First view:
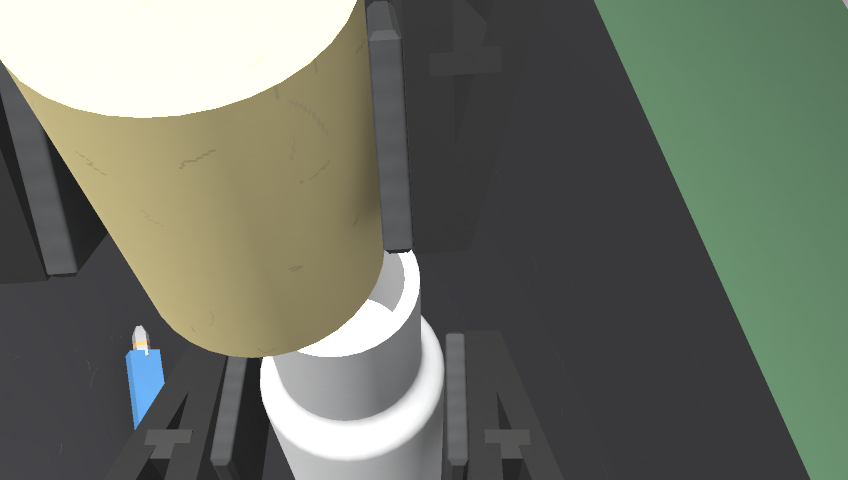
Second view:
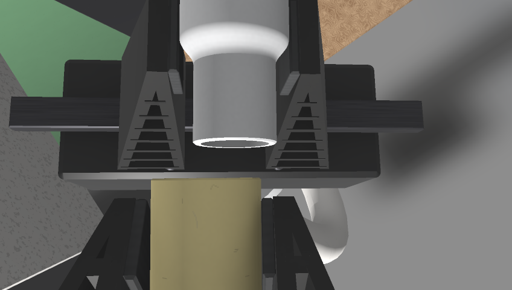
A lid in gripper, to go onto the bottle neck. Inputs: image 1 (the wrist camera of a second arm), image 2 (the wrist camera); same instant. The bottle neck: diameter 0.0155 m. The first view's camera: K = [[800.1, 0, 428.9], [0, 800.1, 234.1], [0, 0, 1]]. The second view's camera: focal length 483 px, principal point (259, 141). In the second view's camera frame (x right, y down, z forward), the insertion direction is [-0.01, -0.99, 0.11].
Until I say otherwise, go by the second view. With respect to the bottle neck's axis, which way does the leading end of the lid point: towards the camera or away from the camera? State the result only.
towards
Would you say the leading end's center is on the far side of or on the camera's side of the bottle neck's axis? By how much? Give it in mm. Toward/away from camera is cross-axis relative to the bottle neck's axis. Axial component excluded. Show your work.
The second view: leading end at (206, 178), bottle neck at (235, 144)
The first view: leading end at (266, 249), bottle neck at (335, 279)
Let g be the gap along the axis, d the offset away from the second view's camera, and s the offset to the right in the second view
s ≈ -5.3 mm
In the second view it looks 6.3 mm out along the axis: 0.99 g + 0.11 d = 6.3
In the first view it looks 3.6 mm out along the axis: 0.53 g - 0.83 d - 0.17 s = 3.6
Solving: g = 6.3 mm, d = 0.8 mm
Answer: 0.8 mm to the far side
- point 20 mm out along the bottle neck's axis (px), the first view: (309, 133)
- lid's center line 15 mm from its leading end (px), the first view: (229, 136)
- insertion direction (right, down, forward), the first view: [0.00, 0.57, 0.82]
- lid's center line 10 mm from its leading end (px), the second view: (206, 232)
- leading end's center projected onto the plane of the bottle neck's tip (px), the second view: (206, 144)
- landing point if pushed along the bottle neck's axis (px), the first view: (278, 287)
